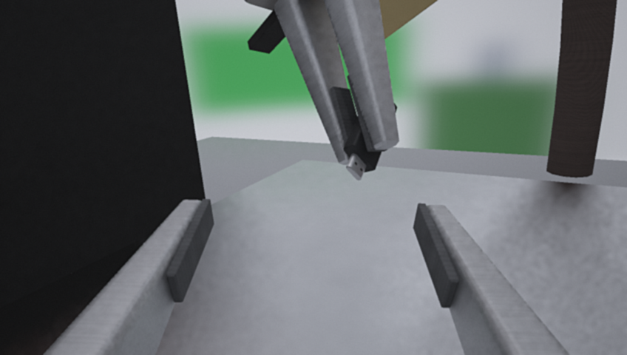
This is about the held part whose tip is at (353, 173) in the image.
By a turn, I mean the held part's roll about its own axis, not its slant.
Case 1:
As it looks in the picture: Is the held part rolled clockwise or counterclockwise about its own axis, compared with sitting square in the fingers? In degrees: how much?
clockwise, 8°

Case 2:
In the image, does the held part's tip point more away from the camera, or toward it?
toward

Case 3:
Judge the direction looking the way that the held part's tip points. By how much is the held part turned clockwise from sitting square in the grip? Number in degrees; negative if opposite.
-8
